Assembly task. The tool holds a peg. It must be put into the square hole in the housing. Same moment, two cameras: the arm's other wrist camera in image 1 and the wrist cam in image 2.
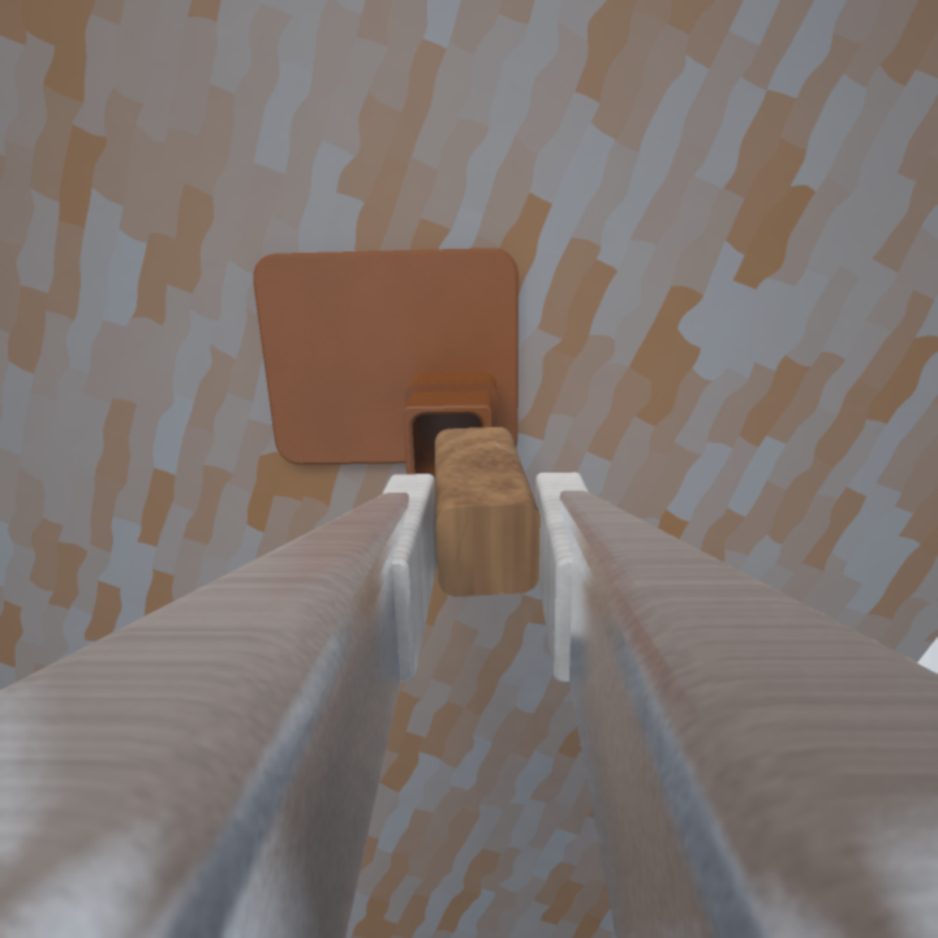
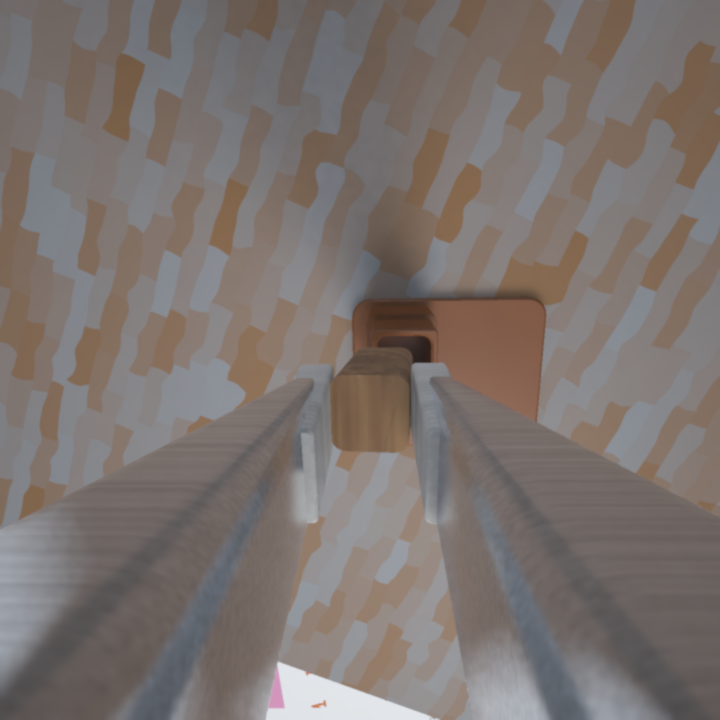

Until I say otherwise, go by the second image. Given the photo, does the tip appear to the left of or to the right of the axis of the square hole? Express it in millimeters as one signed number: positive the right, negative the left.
-7.0
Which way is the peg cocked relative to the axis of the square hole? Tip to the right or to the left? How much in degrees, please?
Right, 4°
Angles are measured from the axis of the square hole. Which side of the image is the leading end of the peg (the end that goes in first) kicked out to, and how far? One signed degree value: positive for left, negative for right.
-4°
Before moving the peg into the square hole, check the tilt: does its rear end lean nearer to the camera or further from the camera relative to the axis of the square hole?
Nearer
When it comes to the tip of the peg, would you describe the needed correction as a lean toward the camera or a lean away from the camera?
Toward
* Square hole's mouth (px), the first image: (447, 449)
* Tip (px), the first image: (474, 464)
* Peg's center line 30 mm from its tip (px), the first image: (484, 527)
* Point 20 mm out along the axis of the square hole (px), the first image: (442, 475)
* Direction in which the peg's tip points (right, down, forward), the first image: [-0.06, -0.40, 0.92]
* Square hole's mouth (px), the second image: (404, 362)
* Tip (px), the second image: (383, 376)
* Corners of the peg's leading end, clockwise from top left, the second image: (354, 347), (412, 347), (412, 404), (355, 403)
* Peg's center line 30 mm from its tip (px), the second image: (373, 403)
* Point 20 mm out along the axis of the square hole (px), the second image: (407, 381)
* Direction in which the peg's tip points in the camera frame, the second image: [0.13, -0.18, 0.97]
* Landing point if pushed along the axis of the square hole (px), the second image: (383, 363)
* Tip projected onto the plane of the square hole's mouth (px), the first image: (475, 447)
